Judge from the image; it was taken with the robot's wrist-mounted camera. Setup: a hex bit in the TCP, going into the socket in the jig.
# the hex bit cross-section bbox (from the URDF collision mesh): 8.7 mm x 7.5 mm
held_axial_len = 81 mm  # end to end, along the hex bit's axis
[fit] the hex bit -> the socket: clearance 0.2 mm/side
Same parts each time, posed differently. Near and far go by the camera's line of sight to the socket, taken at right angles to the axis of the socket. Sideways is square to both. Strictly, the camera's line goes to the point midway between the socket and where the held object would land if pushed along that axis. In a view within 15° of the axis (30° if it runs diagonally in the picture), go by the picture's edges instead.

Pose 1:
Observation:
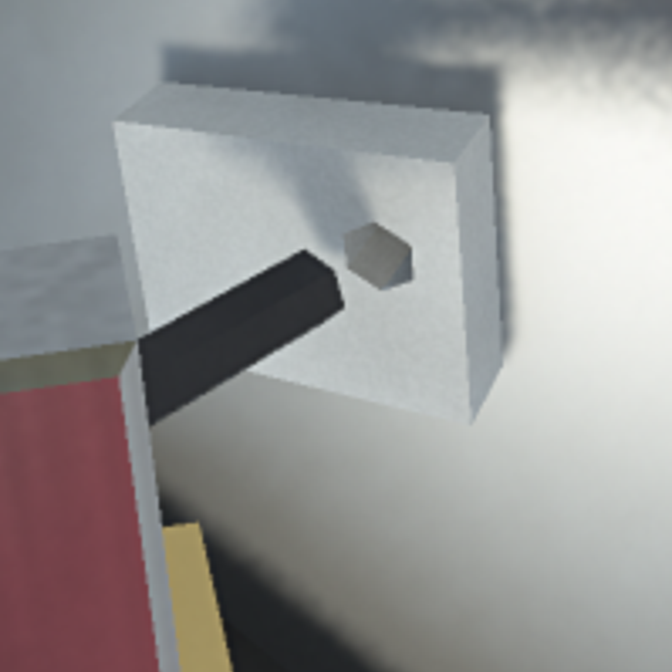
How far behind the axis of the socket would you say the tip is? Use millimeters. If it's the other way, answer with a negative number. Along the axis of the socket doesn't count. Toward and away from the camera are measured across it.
2.5

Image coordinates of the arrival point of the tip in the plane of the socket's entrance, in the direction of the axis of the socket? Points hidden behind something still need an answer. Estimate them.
(342, 252)

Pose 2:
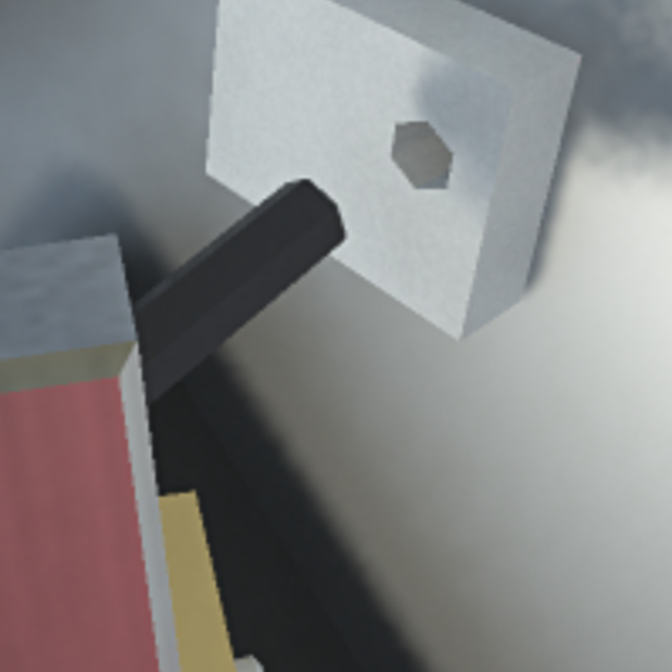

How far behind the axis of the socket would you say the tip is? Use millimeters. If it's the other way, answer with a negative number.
0.0

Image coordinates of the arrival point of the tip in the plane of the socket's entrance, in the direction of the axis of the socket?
(420, 154)

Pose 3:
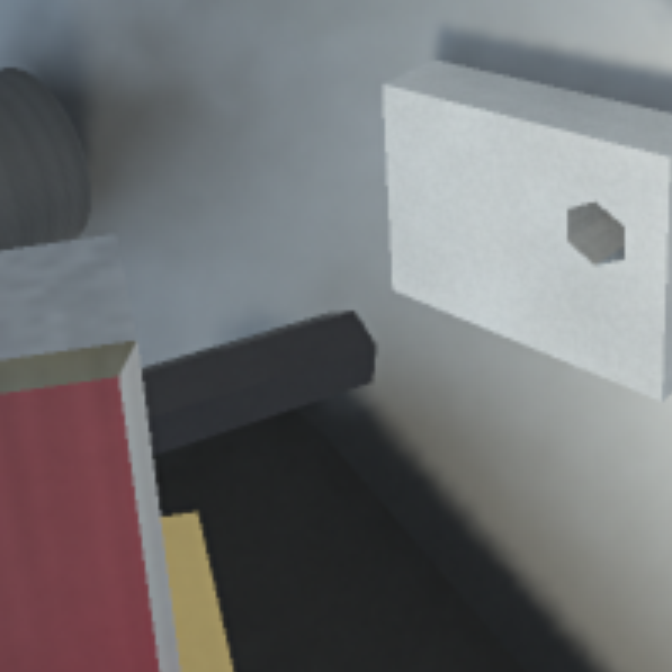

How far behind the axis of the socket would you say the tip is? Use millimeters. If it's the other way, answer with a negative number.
-2.5

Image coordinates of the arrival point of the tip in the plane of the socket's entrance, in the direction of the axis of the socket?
(588, 199)

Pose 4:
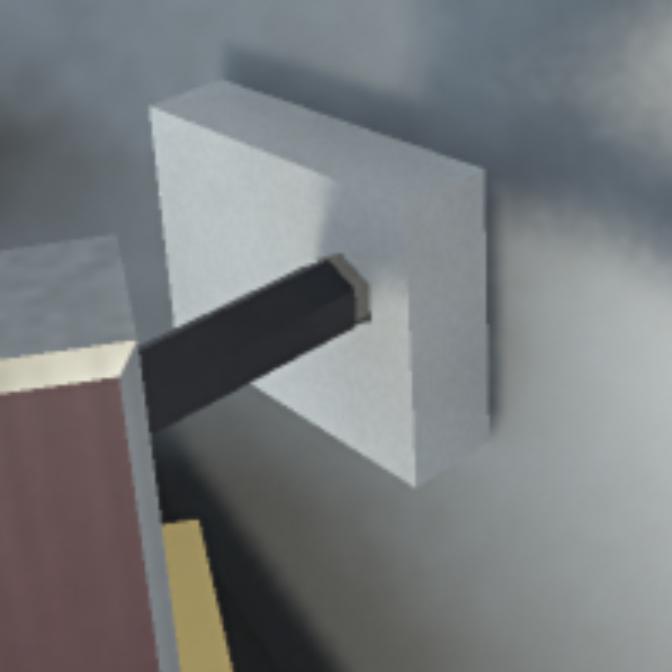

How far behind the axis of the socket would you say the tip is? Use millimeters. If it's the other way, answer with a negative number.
0.1

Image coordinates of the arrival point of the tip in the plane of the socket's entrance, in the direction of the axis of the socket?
(342, 289)

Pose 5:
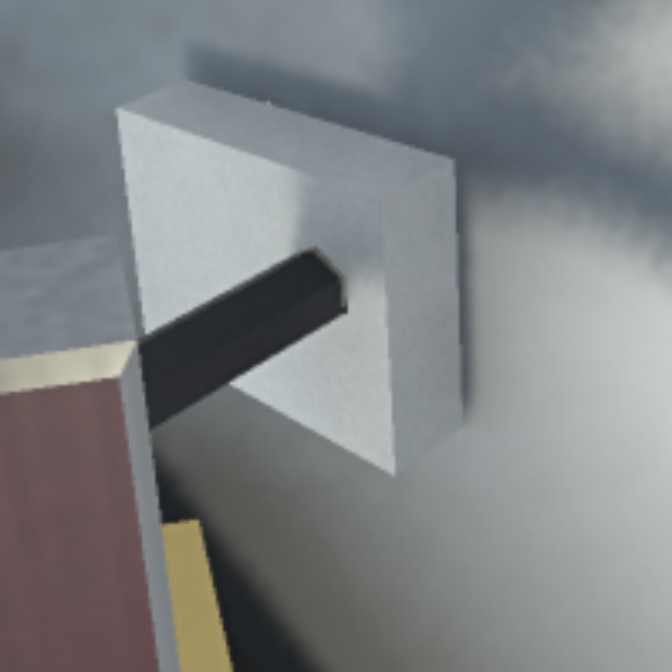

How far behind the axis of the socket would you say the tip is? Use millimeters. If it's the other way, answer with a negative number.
0.0

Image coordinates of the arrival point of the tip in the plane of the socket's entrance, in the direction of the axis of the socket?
(319, 283)

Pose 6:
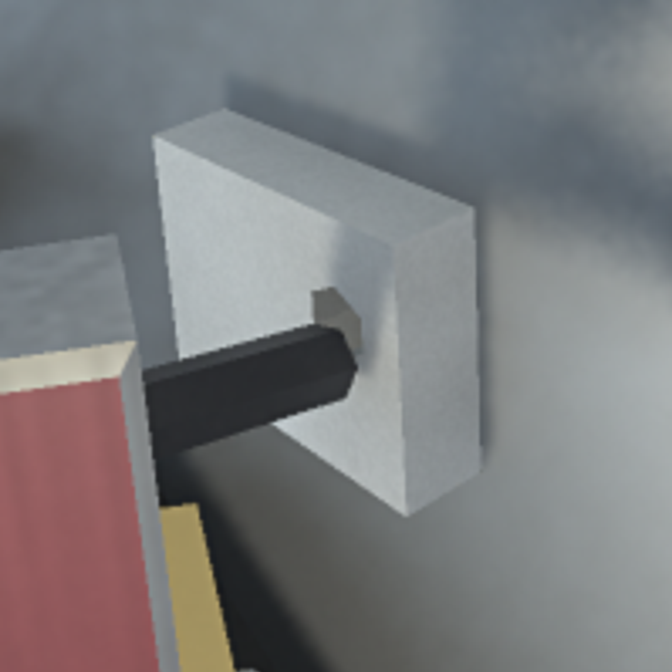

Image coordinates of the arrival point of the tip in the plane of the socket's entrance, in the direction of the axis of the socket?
(347, 351)
